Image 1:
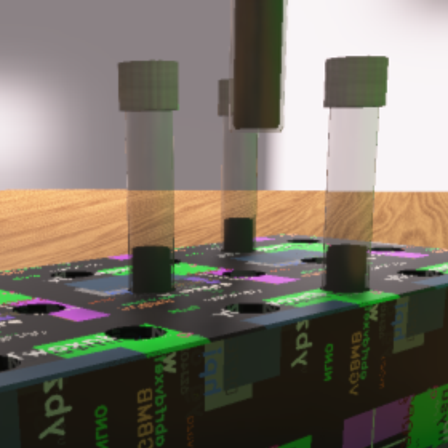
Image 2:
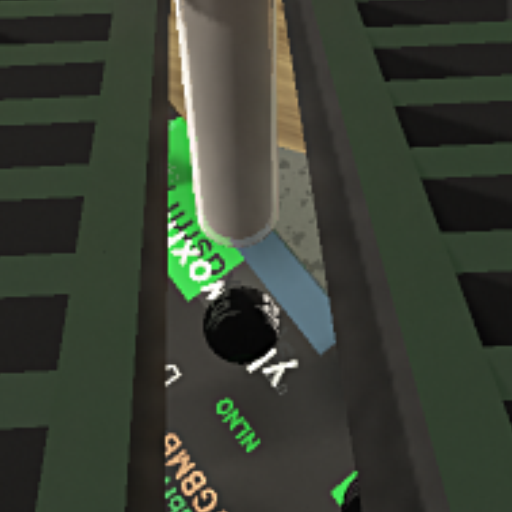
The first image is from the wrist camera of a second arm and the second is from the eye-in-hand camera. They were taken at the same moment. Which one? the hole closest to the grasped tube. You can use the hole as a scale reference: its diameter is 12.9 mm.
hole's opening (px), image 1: (252, 308)
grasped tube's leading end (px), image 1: (256, 132)
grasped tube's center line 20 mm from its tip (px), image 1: (258, 33)
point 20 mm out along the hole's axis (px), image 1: (253, 220)
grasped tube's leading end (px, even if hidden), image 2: (237, 211)
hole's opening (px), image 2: (241, 324)
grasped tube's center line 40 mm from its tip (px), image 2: (229, 54)
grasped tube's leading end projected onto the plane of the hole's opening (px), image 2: (243, 324)
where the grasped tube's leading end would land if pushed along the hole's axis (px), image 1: (252, 308)
